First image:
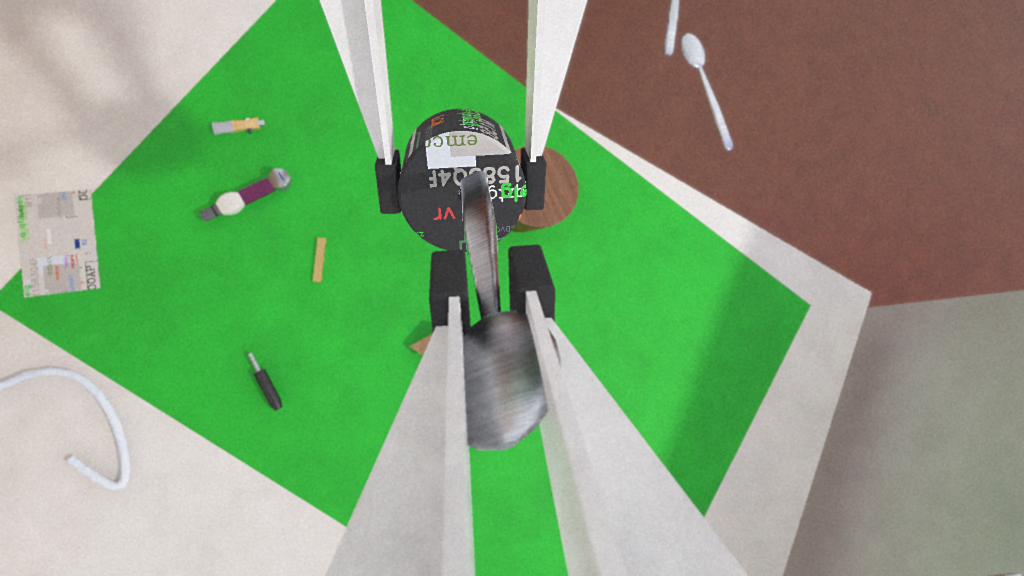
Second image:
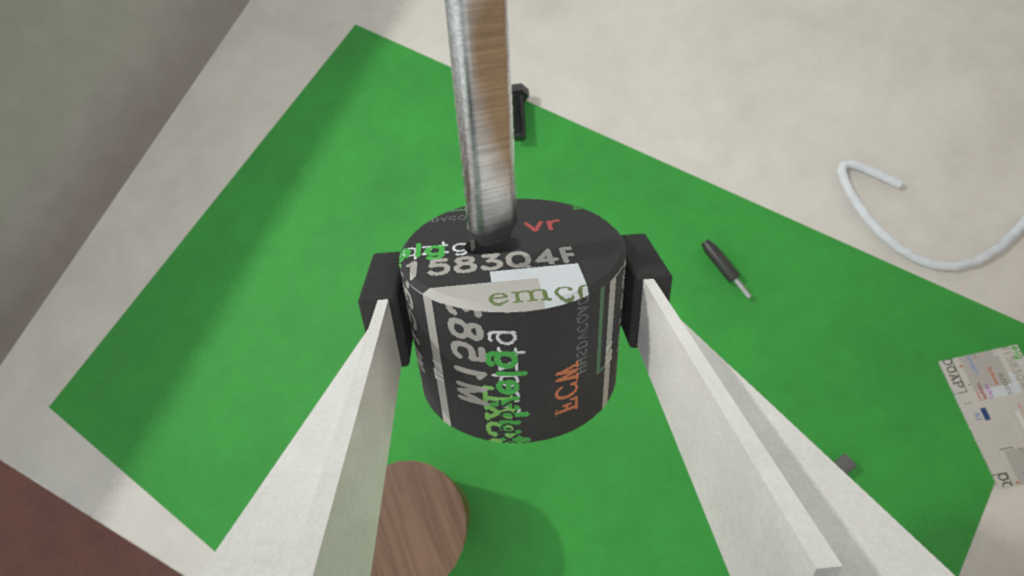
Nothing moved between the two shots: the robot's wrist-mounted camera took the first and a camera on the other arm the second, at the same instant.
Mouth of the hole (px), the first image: (474, 194)
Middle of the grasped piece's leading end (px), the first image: (473, 177)
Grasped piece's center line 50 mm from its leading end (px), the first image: (479, 228)
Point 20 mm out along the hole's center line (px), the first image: (476, 212)
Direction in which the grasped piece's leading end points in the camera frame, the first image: [-0.10, -0.51, 0.85]
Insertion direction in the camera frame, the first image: [-0.10, -0.51, 0.85]
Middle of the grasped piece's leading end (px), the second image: (493, 240)
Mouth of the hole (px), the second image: (492, 245)
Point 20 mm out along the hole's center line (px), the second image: (486, 165)
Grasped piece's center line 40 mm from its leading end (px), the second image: (479, 43)
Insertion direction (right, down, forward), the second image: [0.05, 0.84, 0.55]
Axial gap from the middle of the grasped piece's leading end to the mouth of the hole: 0.0064 m
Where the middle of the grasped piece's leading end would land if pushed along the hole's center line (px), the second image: (495, 265)
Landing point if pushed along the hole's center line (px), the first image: (472, 171)

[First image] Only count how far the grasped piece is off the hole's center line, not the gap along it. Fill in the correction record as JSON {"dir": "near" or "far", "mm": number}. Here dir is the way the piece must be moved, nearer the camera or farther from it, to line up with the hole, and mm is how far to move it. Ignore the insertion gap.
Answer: {"dir": "far", "mm": 9.9}

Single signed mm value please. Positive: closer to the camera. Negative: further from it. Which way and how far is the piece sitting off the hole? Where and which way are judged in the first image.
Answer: 9.9

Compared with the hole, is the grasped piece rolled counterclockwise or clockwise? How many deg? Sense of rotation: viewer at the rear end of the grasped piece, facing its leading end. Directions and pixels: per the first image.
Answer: Counterclockwise, 22 degrees

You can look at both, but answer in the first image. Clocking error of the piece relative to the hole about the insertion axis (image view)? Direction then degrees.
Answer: CCW 22 deg

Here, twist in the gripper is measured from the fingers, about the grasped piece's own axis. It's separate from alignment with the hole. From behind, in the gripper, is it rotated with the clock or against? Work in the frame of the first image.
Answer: against
